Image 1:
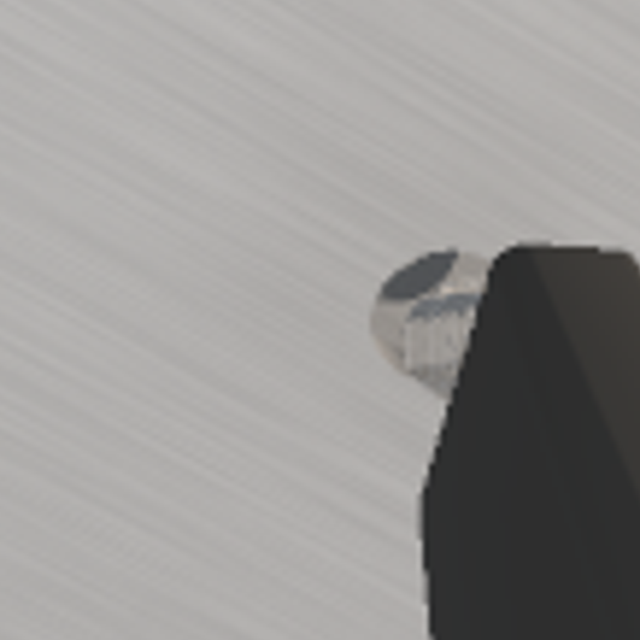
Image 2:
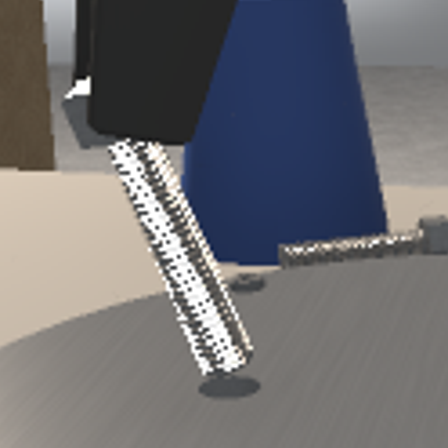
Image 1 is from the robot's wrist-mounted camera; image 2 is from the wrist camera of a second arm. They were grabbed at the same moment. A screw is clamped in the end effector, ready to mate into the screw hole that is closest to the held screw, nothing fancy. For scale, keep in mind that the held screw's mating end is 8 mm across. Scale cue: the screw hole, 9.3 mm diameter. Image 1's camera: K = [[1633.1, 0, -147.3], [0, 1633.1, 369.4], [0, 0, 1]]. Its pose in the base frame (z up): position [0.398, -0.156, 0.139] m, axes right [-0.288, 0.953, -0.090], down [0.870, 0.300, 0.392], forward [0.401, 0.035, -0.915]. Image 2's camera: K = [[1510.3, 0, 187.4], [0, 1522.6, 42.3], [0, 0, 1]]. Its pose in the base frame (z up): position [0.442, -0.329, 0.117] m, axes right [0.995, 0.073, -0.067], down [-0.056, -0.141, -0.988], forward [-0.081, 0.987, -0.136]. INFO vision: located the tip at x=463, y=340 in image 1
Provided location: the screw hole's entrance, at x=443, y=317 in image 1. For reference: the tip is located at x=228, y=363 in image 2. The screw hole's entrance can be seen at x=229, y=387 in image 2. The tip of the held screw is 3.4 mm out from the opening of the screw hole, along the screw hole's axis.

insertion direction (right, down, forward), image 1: [0.09, -0.39, 0.92]
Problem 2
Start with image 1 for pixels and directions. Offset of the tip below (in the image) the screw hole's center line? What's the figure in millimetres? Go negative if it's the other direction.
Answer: 0.2
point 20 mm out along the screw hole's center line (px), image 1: x=532, y=452
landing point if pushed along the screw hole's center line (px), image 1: x=450, y=321
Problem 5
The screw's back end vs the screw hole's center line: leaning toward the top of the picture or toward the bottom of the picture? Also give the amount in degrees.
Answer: up, 19 degrees
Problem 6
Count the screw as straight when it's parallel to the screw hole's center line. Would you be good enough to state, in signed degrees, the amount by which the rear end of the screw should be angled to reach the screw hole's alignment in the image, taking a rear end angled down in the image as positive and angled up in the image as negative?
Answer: +19°
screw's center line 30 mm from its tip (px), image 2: x=149, y=181
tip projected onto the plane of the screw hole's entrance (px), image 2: x=230, y=386
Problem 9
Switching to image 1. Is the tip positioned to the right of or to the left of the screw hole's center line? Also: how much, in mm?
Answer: right, 0.4 mm
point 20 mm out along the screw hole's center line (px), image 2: x=221, y=254
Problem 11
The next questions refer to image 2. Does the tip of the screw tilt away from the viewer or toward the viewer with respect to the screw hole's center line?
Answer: away
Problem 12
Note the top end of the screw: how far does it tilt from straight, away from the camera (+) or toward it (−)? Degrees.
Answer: -4°
